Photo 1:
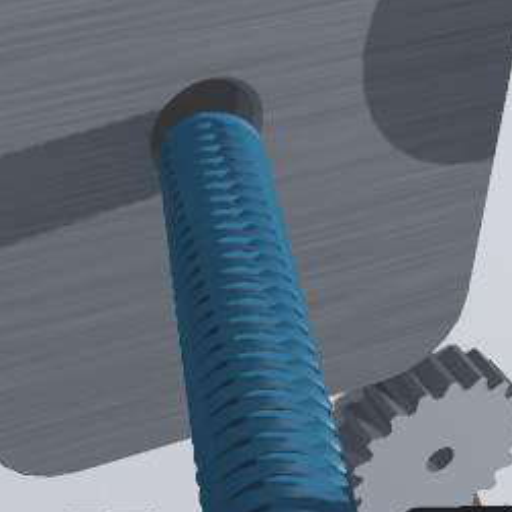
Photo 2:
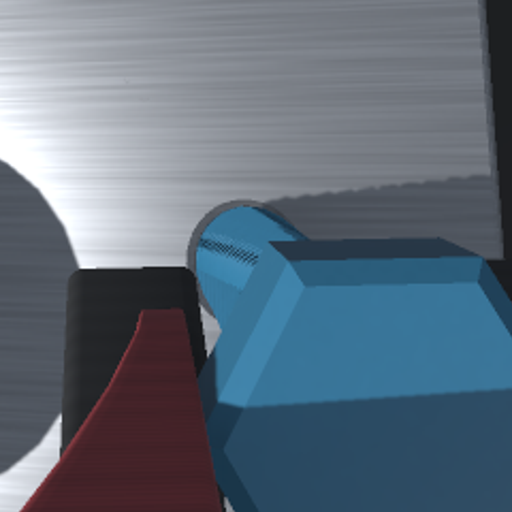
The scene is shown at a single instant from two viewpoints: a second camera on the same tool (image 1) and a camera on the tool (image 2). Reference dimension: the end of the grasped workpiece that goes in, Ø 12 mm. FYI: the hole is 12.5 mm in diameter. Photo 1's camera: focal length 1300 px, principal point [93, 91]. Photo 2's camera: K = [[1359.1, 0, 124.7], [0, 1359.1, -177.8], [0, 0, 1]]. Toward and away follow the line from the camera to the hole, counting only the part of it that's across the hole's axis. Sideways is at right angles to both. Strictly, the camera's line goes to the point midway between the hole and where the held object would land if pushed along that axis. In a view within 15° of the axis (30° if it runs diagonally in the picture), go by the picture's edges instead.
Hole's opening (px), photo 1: [207, 131]
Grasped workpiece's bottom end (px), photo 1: [210, 154]
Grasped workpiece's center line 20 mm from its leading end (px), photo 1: [232, 266]
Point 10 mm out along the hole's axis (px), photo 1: [248, 179]
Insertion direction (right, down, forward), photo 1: [-0.36, -0.49, 0.79]
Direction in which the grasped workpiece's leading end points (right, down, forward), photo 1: [-0.02, -0.50, 0.87]
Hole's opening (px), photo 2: [246, 264]
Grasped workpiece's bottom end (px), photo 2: [248, 260]
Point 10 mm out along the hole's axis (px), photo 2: [223, 273]
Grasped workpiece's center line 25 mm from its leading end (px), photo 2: [275, 293]
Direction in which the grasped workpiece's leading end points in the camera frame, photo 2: [-0.01, 0.19, 0.98]
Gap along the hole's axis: 3 mm
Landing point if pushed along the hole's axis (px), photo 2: [255, 257]
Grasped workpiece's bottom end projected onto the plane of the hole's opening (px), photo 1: [198, 138]
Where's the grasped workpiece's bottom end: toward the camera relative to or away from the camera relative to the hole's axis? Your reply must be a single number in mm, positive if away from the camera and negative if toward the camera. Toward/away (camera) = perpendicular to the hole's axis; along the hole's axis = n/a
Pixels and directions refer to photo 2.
-1
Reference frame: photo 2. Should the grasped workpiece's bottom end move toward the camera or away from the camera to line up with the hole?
Away
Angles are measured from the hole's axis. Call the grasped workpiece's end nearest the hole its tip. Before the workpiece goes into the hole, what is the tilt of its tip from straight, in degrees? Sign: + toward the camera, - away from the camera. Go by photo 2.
-18°
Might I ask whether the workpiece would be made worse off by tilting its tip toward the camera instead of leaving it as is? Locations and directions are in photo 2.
No
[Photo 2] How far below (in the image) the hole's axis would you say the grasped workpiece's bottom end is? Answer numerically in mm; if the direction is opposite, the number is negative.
0
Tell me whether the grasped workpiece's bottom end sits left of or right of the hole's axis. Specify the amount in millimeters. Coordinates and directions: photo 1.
1 mm left
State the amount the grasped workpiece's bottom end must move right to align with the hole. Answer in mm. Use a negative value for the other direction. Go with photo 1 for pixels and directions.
+1
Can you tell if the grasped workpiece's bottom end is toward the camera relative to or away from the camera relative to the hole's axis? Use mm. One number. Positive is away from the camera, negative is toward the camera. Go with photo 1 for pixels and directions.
0
